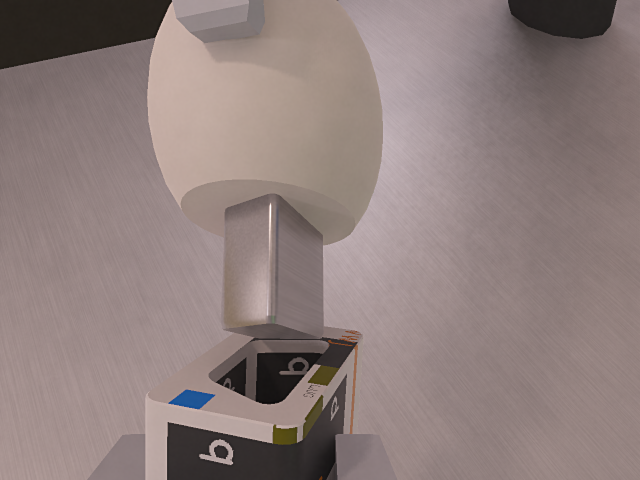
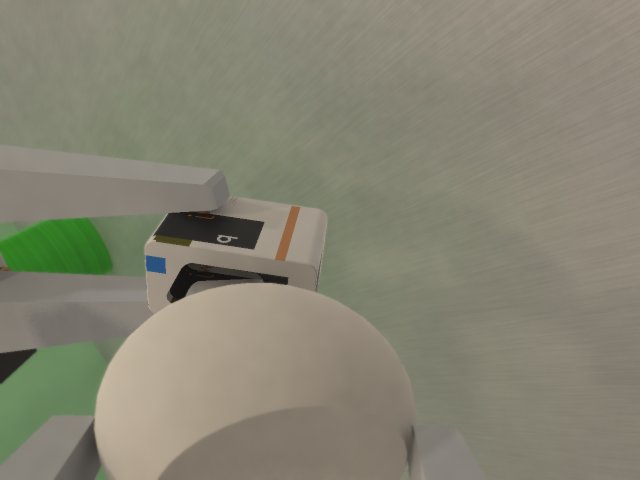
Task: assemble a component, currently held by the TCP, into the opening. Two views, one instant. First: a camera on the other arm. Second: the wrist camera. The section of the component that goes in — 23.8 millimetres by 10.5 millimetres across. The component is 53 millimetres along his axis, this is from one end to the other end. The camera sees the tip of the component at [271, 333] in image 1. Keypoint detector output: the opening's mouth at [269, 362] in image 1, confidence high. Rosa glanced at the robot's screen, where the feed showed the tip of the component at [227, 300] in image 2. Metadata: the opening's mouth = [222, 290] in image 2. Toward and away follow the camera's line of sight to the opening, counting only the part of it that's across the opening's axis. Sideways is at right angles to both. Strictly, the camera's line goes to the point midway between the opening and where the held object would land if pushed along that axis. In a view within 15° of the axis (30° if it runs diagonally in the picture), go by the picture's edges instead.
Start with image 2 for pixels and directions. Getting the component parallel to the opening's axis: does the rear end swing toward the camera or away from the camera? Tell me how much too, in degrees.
away, 17°
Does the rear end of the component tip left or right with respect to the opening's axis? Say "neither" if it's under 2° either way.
right
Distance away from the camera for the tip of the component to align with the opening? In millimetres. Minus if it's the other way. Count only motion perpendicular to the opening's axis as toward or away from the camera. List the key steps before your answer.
Image 2: leading end at [227, 300], opening at [222, 290]
Image 1: leading end at [271, 333], opening at [269, 362]
Let g be the gap along the axis, d the offset away from image 2's camera, and s the offset to the right in image 2
s ≈ 1.9 mm
In image 2 it looks 1.5 mm out along the axis: 0.64 g + 0.77 d - 0.01 s = 1.5
In image 1 it looks 4.5 mm out along the axis: 0.93 g - 0.22 d + 0.29 s = 4.5
Solving: g = 3.9 mm, d = -1.3 mm
Final answer: 1.3
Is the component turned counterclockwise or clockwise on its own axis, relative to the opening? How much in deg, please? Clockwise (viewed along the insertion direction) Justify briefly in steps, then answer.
Across its leading end, its midline runs from [176, 302] to [275, 297]
Matched to the opening, that would run from [176, 303] to [275, 296]
So it's rolled about 1° clockwise
Final answer: clockwise, 1°
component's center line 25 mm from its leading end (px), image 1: [273, 180]
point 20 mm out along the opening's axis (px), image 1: [274, 231]
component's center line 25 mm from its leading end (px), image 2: [248, 365]
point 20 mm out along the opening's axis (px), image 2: [196, 350]
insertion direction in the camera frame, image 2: [0.10, -0.52, 0.85]
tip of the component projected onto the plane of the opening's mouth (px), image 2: [231, 289]
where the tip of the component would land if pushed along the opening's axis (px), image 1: [270, 357]
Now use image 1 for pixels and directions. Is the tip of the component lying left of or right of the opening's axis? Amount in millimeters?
right, 0.1 mm
